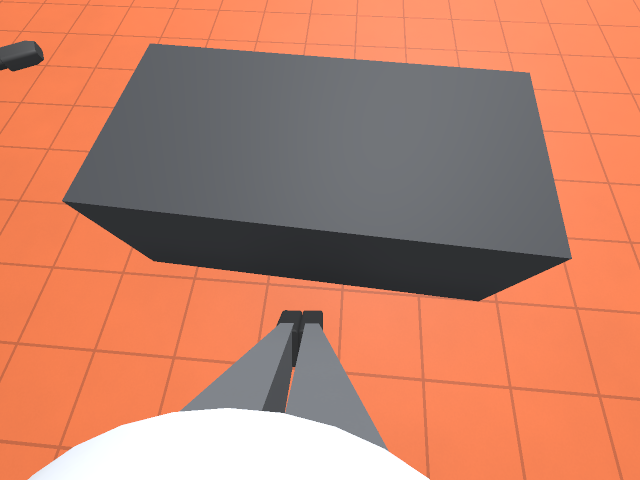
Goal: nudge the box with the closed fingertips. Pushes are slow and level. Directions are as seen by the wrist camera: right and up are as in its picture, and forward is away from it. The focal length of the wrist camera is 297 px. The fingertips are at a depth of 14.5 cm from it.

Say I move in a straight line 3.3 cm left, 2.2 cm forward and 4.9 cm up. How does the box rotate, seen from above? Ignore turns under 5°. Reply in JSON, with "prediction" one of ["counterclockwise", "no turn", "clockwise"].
{"prediction": "clockwise"}

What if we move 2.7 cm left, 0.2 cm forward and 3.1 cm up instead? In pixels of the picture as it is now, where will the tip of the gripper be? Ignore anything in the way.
(247, 262)

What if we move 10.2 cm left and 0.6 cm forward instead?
(101, 322)

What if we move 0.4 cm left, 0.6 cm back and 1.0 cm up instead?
(293, 307)

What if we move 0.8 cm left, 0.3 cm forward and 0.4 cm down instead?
(286, 332)
